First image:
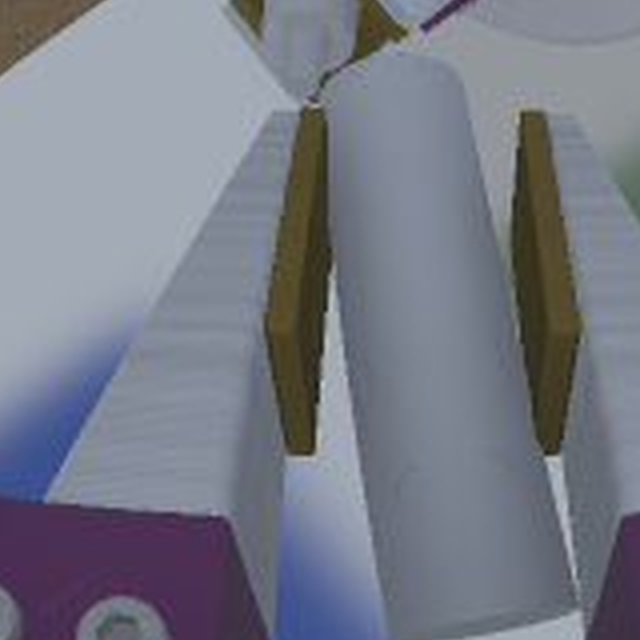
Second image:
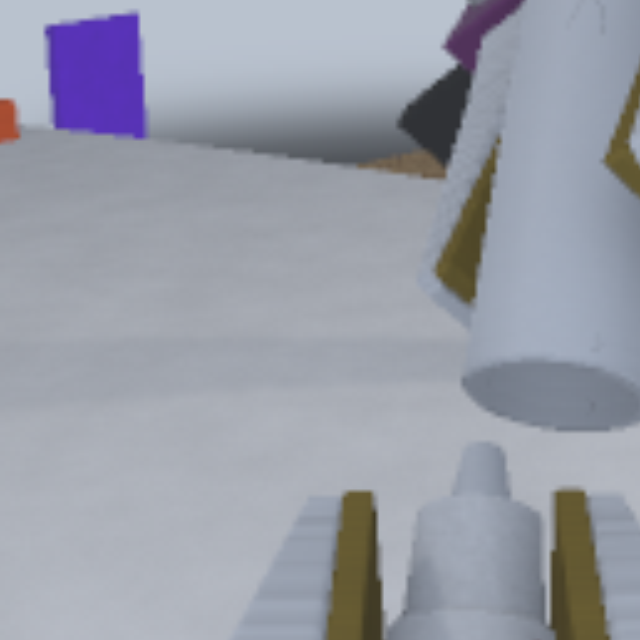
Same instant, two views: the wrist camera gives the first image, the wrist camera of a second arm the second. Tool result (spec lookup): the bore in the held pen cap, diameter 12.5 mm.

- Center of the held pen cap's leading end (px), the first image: [390, 99]
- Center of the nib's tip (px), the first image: [301, 87]
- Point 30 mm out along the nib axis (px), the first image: [276, 358]
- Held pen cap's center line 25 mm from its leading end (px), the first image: [427, 323]
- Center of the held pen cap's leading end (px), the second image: [559, 398]
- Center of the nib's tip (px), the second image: [484, 451]
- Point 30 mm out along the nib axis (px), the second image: [504, 166]
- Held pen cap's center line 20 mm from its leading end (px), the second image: [586, 178]
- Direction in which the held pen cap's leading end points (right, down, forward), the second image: [-0.10, 0.95, -0.31]
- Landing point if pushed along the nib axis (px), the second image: [558, 413]
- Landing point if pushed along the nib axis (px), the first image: [391, 89]
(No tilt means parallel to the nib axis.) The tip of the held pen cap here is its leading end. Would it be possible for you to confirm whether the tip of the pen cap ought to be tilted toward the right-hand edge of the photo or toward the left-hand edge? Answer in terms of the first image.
It ought to be tilted toward the right-hand edge.
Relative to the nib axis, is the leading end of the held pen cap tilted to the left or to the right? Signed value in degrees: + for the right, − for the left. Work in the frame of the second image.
-4
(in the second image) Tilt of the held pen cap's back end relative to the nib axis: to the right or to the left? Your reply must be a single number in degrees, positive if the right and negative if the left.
4
